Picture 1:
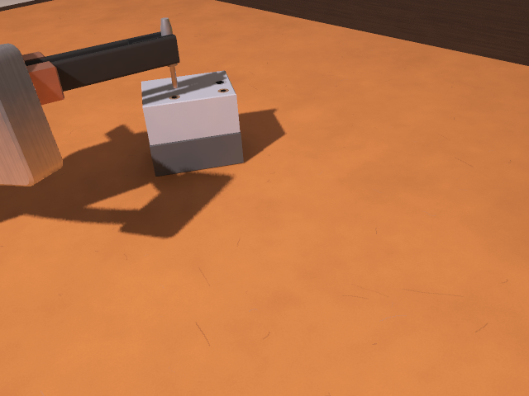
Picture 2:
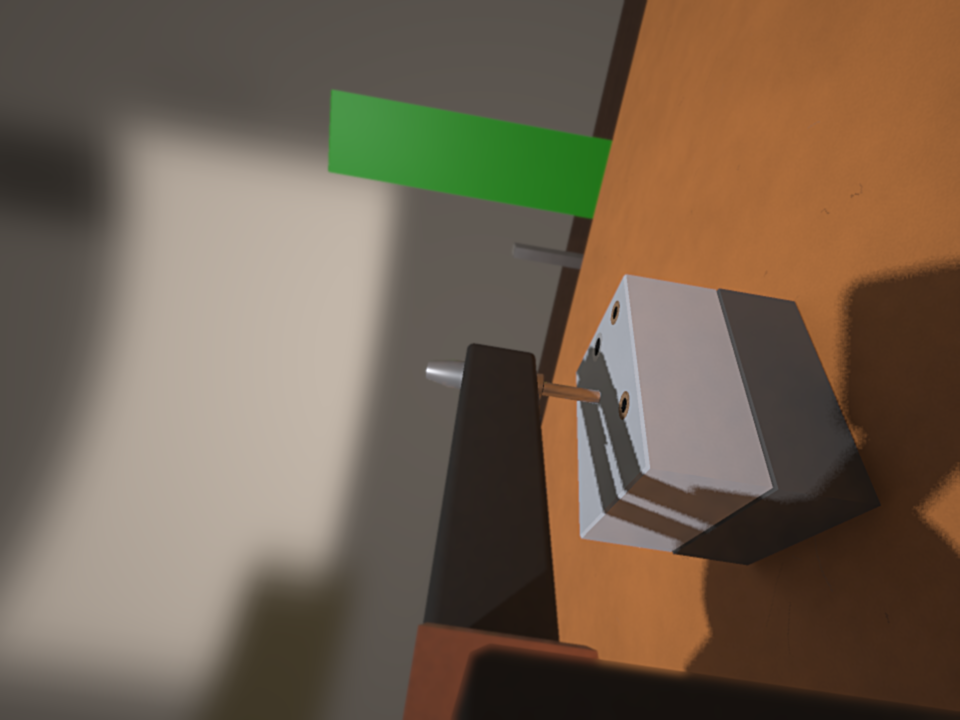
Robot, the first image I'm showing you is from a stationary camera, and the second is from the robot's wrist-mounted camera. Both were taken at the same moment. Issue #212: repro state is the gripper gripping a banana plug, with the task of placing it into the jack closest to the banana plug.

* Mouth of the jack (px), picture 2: x=624, y=405

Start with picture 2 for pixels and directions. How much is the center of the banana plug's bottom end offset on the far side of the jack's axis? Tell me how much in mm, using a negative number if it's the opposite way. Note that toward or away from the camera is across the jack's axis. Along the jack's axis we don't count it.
1.8

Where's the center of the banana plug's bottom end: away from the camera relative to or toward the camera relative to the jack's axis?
Away
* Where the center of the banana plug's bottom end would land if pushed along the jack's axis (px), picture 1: x=176, y=96
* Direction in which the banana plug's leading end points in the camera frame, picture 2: [0.99, 0.16, 0.04]
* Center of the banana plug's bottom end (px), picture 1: x=175, y=88
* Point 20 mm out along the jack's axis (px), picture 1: x=170, y=72
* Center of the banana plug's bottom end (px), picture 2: x=599, y=397
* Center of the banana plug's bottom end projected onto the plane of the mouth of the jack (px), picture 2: x=622, y=401
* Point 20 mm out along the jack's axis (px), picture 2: x=557, y=394

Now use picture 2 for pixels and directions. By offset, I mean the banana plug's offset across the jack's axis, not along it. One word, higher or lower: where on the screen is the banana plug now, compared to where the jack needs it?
higher
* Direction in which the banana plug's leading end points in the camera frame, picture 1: [0.06, 0.84, 0.54]
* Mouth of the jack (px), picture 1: x=174, y=97
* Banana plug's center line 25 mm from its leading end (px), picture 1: x=170, y=55

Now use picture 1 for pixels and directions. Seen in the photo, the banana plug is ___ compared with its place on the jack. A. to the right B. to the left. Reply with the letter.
A

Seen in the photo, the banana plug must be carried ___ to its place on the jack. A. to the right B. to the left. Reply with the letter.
B
